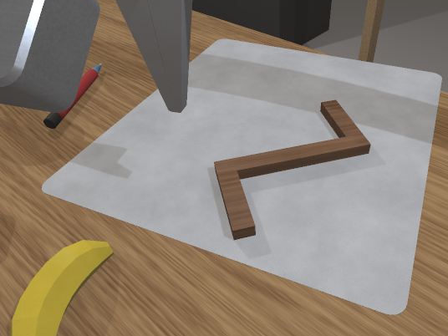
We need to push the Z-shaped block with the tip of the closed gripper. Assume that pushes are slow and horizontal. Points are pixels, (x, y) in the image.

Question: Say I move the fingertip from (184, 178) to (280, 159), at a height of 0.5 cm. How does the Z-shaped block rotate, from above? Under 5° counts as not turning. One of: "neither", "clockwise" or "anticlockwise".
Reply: neither
